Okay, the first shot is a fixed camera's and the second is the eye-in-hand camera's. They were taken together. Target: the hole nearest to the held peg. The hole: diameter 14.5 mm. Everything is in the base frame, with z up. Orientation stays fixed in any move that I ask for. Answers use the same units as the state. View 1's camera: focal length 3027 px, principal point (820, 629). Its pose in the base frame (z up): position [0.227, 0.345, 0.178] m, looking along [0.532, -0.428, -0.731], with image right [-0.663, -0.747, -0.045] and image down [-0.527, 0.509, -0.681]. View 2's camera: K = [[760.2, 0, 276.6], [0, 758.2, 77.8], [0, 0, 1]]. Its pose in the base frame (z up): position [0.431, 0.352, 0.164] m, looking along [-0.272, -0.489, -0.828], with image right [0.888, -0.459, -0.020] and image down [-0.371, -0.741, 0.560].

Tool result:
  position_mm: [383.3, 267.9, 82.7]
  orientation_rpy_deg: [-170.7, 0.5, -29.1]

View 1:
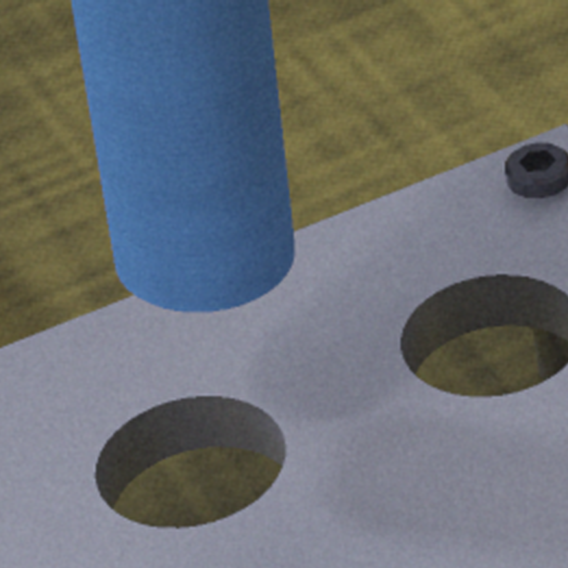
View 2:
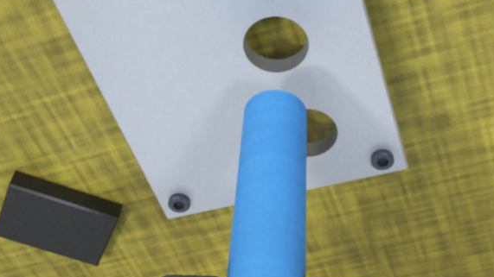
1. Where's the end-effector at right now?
[383.3, 267.9, 82.7]
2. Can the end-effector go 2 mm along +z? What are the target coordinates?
[383.3, 267.9, 84.7]
